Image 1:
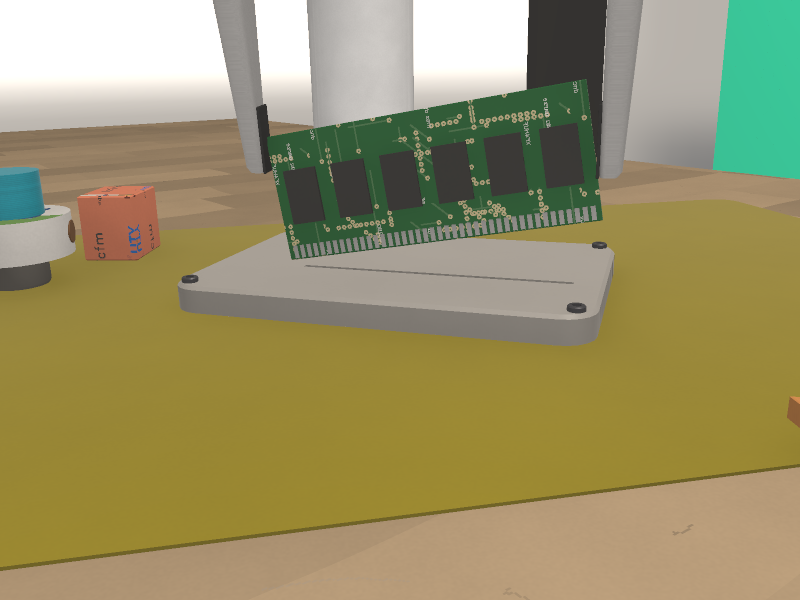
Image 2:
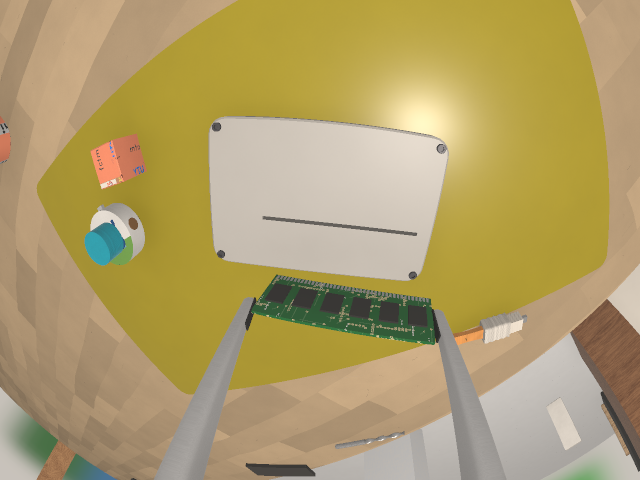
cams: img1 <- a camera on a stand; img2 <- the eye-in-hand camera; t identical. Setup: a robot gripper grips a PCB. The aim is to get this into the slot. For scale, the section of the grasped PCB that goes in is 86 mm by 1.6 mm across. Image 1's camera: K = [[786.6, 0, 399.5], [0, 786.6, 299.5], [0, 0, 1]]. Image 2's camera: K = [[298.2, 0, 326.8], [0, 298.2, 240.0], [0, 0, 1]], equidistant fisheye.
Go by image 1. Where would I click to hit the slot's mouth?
(432, 274)
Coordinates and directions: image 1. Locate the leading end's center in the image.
(438, 241)
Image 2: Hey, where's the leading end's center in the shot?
(351, 288)
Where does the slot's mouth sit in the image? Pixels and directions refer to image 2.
(340, 225)
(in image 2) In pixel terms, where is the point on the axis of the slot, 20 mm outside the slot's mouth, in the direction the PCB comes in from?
(339, 242)
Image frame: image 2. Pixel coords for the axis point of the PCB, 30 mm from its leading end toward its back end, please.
(341, 323)
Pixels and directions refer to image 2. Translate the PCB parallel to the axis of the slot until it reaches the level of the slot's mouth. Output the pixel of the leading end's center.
(351, 271)
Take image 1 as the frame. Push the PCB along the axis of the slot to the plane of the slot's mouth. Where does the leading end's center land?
(438, 302)
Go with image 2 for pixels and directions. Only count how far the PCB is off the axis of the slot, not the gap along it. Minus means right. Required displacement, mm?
6.4 mm
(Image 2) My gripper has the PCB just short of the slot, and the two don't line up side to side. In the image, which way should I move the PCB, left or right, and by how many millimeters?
Left, 6.4 mm
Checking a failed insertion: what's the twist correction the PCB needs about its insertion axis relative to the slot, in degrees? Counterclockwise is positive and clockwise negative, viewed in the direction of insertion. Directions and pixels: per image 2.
-3°
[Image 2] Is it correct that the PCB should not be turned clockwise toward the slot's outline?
No
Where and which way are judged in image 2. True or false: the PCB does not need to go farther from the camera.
True
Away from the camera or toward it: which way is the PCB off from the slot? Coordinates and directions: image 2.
away
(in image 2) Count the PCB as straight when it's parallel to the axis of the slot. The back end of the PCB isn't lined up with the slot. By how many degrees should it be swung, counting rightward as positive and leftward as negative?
+9°
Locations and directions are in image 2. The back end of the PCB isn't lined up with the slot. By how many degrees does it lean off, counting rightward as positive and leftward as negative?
-9°
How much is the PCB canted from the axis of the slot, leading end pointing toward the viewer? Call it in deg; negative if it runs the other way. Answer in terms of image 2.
-2
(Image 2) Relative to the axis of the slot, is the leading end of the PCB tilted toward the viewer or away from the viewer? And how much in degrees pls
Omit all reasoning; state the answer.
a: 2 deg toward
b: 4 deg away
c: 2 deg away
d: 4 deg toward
c
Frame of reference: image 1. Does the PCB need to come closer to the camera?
No.
